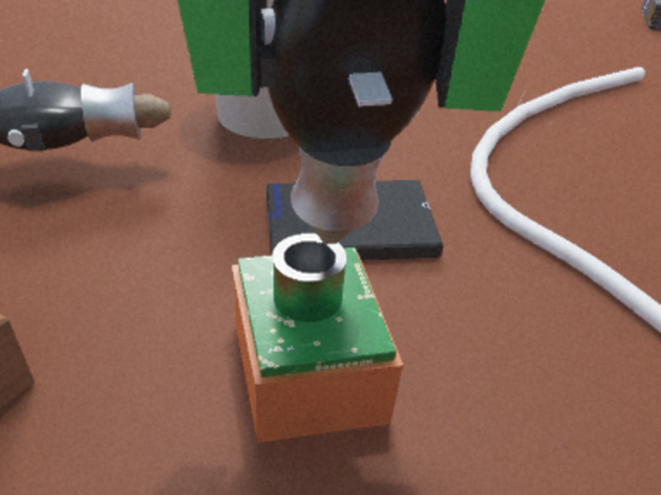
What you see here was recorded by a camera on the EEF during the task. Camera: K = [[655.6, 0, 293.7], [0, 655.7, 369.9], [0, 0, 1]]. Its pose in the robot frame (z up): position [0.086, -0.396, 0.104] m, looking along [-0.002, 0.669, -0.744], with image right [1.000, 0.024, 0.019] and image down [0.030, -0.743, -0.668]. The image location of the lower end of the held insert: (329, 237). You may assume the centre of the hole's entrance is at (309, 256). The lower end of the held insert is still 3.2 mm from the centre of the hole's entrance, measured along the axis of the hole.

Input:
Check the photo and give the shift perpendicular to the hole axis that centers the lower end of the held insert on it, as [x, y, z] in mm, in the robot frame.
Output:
[-3.5, -1.6, 0.0]

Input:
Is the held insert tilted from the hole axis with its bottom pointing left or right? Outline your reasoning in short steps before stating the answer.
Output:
Bottom at (329, 237)
30 mm back along its center line: (349, 85)
If it were straight, that would be at (342, 67)
The difference has a component of 8.0 px right
At about 7.02 px/mm, that's 8.0 / 7.02 = 1.1 mm
Its upper end leans asin(1.1 / 30) = 2° that way, so its bottom points left
Answer: left

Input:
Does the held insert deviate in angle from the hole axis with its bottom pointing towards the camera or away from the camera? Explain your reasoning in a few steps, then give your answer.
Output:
If it were straight, the held insert would be seen about 54° from end-on
It's seen about 44° from end-on
Its upper end leans 54 - 44 = 10° towards the camera, so its bottom points away from the camera
Answer: away

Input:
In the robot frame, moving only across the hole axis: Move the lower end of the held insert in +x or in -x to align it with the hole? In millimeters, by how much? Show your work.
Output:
Move right ≈ -3.4 mm, along [1.00, -0.04, 0.00]
Move away from the camera ≈ -1.7 mm, along [0.04, 1.00, 0.00]
x: -3.4 × 1.0 + -1.7 × 0.04 = -3.5 mm
Answer: -x, 3.5 mm

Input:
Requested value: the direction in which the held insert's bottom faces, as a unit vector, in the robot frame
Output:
[-0.03, 0.16, -0.99]

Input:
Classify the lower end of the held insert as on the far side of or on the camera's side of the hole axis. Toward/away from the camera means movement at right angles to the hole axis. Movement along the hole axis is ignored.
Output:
far side

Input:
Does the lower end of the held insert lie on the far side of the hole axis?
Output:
yes
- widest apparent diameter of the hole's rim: 54 px
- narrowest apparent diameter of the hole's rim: 34 px
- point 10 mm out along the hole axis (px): (311, 209)
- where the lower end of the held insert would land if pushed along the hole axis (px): (328, 251)
